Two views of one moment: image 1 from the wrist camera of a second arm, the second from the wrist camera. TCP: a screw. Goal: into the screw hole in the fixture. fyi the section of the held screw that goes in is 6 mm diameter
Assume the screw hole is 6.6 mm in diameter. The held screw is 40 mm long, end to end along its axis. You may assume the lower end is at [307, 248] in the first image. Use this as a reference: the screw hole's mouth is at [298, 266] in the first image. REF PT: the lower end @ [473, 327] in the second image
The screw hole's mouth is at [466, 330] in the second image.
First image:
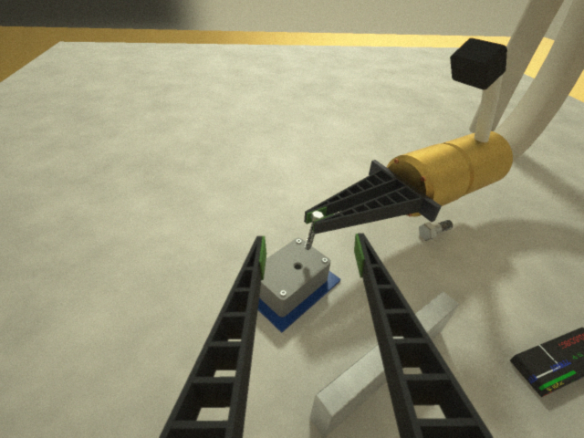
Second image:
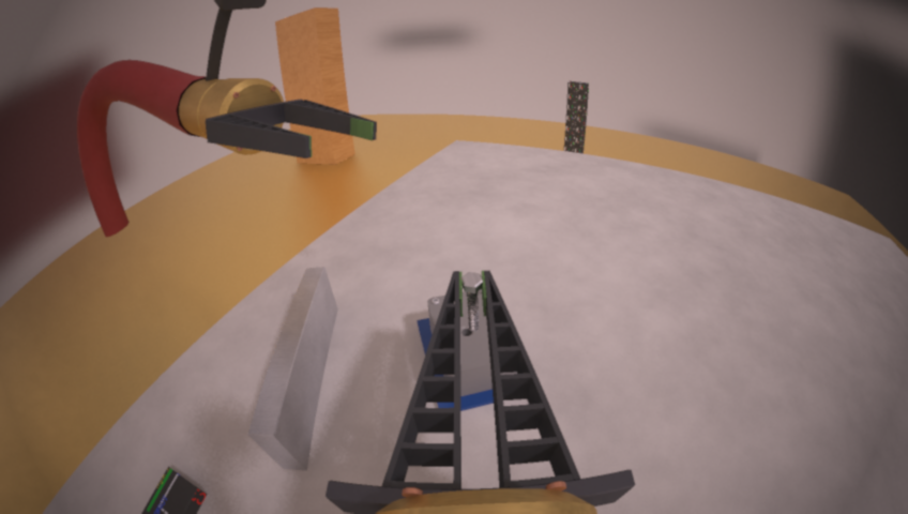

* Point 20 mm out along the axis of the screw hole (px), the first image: [299, 251]
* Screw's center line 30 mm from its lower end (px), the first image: [315, 223]
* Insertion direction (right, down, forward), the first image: [-0.05, 0.75, 0.66]
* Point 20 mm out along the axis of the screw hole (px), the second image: [466, 306]
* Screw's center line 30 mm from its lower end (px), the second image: [472, 292]
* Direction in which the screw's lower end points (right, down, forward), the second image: [0.07, 0.74, 0.67]
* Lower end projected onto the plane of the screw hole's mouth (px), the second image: [473, 344]
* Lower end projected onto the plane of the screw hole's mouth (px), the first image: [306, 258]

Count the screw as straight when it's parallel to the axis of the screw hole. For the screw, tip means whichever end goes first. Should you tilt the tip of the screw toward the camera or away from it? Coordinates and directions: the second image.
toward

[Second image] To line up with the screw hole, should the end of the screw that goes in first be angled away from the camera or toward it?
toward

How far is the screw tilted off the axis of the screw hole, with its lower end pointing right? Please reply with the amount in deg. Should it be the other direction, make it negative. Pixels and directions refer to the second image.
1

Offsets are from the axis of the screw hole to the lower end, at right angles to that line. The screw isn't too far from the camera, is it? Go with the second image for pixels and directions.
No, it isn't.

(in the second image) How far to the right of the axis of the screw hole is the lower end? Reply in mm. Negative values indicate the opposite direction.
4

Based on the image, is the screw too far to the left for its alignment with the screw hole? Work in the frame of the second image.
No
